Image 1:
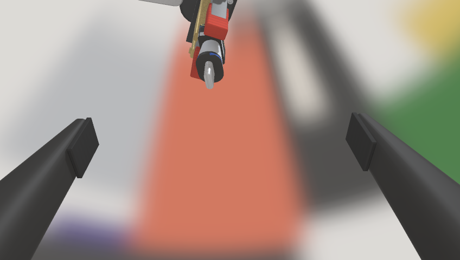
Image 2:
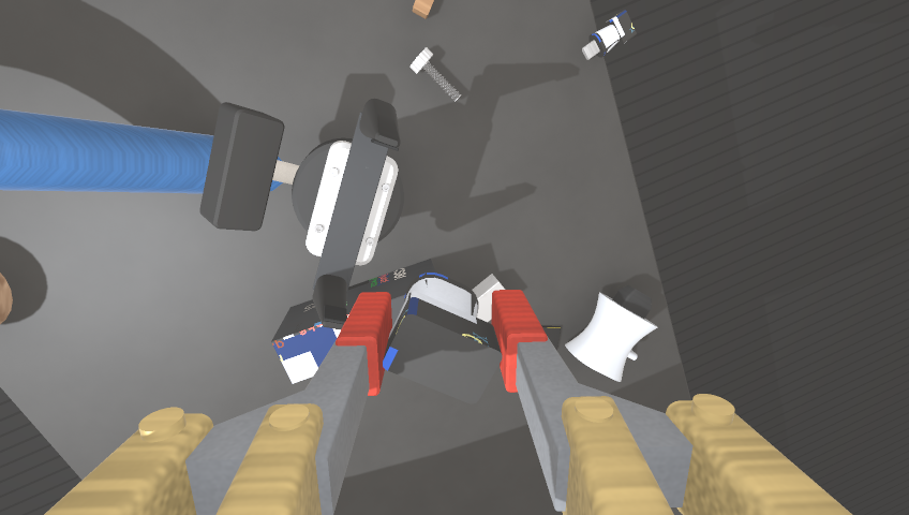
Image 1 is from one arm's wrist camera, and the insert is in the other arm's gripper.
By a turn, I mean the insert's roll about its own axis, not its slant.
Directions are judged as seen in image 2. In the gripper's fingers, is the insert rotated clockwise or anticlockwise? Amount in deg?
clockwise, 26°
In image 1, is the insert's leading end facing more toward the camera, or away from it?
toward
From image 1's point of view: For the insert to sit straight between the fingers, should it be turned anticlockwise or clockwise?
clockwise
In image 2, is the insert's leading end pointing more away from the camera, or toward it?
away
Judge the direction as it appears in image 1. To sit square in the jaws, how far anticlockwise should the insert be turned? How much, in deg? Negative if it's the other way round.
-26
